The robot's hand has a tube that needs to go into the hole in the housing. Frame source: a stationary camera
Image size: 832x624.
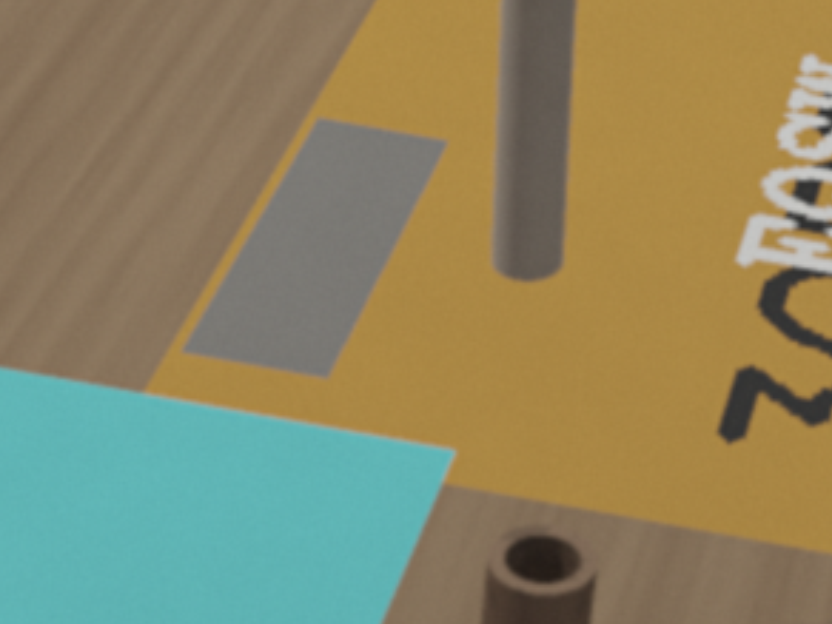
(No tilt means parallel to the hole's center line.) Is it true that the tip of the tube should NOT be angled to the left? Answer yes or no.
no
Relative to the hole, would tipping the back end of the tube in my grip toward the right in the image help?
Yes
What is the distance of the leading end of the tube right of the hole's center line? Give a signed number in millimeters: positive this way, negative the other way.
-4.5
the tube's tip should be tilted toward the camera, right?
yes
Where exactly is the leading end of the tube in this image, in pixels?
x=527, y=260
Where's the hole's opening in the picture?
x=542, y=559
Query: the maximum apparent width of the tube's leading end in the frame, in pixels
73
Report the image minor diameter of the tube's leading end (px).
42
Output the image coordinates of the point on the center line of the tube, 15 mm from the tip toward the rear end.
x=533, y=126
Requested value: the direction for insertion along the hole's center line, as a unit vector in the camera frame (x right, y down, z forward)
[-0.16, 0.89, 0.42]
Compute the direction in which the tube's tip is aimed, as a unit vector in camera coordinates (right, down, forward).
[-0.11, 0.88, 0.47]
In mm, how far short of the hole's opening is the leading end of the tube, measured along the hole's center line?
34.7 mm
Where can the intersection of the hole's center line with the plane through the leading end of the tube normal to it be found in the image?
x=575, y=262
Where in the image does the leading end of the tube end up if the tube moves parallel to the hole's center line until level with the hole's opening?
x=496, y=558
